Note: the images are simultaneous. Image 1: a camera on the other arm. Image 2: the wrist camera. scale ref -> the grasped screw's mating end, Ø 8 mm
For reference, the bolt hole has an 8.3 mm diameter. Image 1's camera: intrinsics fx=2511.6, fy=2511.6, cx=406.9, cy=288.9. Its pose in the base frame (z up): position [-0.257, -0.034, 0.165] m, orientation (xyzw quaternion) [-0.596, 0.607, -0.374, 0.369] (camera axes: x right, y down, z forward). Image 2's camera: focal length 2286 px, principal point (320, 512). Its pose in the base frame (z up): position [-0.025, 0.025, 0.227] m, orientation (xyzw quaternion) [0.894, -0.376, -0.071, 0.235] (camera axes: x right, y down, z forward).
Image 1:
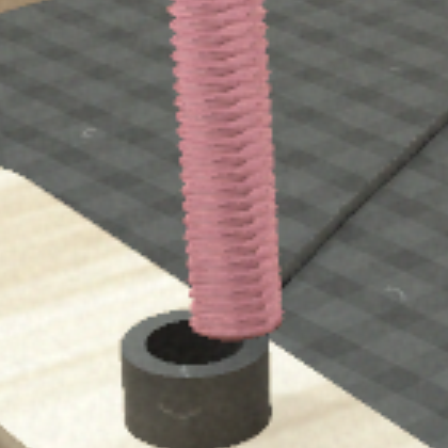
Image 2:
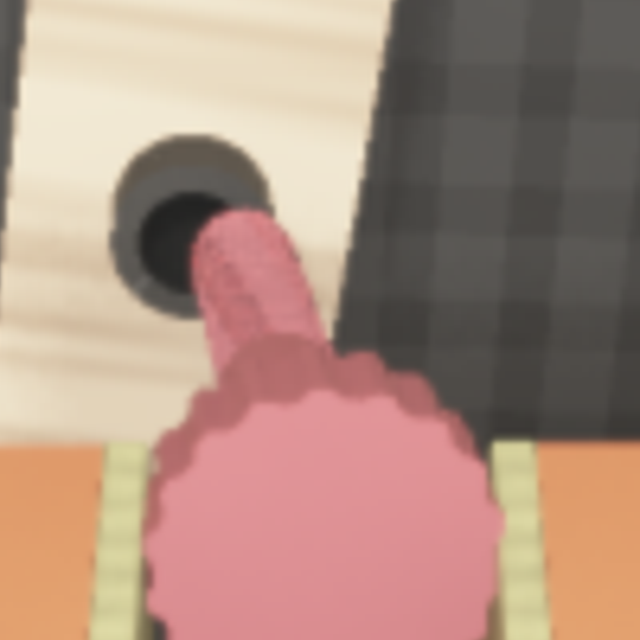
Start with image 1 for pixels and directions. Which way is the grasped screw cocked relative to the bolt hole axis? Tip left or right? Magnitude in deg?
1 deg right
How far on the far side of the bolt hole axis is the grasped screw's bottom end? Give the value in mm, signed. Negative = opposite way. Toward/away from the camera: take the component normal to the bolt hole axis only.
+2
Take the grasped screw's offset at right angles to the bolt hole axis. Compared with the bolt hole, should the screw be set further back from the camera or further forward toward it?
Further forward
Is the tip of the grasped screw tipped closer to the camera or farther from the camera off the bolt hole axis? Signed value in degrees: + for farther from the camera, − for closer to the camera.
-6
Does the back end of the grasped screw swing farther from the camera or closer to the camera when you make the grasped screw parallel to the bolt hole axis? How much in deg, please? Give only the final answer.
6 deg closer
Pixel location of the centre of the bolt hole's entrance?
(194, 341)
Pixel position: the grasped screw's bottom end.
(237, 324)
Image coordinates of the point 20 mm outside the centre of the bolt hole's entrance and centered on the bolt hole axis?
(184, 121)
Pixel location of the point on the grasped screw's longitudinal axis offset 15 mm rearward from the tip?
(226, 154)
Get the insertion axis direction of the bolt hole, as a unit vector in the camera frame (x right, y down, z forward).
[0.00, 0.89, 0.45]
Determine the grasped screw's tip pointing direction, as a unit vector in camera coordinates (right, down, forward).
[0.03, 0.94, 0.35]
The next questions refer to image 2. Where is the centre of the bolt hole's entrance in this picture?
(193, 244)
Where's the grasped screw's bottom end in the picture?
(244, 259)
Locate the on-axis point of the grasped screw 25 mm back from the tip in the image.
(273, 366)
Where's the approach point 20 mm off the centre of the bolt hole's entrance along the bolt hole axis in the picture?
(193, 354)
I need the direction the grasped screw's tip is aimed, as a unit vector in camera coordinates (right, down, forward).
[-0.11, -0.38, 0.92]
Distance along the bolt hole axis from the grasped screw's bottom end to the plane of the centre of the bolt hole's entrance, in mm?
1 mm
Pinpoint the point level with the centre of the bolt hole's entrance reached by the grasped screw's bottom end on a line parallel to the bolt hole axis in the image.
(244, 256)
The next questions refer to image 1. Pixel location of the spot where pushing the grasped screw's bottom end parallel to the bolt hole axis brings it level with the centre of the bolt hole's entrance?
(237, 330)
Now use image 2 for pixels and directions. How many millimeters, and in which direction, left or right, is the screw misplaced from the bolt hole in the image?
4 mm, right
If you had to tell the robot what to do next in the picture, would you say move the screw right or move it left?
I'd say move it left.
